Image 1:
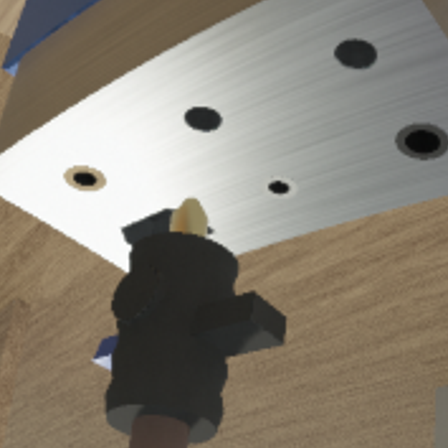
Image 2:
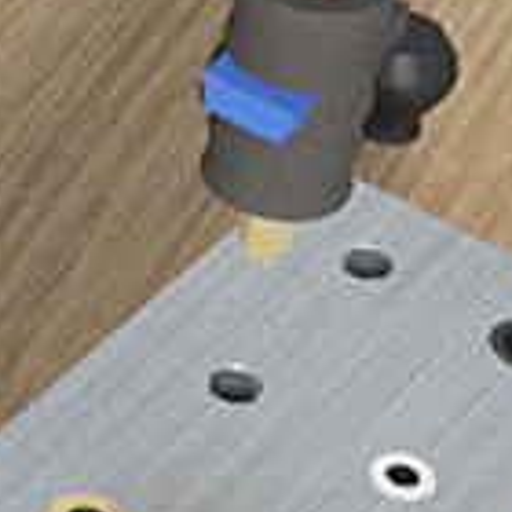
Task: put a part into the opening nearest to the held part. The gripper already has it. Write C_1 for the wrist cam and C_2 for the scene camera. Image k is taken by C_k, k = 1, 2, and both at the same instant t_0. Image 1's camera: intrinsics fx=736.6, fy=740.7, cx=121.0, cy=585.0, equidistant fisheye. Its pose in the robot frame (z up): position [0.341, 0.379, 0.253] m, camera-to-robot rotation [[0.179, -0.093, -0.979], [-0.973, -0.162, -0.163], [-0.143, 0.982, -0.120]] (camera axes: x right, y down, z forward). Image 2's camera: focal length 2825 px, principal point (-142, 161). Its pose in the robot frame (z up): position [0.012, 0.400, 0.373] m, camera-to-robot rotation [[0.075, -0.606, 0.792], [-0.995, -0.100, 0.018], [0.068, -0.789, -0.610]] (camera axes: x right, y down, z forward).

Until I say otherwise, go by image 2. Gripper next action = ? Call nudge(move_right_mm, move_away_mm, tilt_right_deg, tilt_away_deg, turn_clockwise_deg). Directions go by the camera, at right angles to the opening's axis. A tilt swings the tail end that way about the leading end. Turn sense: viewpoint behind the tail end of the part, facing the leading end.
nudge(0.0, -0.1, 0, 0, 0)
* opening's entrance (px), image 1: (203, 119)
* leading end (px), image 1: (192, 201)
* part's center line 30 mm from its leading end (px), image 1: (168, 376)
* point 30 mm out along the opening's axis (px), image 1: (183, 265)
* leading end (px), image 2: (259, 259)
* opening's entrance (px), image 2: (234, 384)
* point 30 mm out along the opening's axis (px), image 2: (277, 172)
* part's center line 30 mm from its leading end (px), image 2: (304, 31)
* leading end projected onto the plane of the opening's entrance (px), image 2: (234, 383)
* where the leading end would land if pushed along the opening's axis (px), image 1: (203, 118)
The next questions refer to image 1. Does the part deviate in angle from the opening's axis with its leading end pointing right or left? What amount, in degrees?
0°
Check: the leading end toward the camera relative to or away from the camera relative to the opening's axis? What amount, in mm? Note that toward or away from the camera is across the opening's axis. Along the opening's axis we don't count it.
toward, 0.1 mm
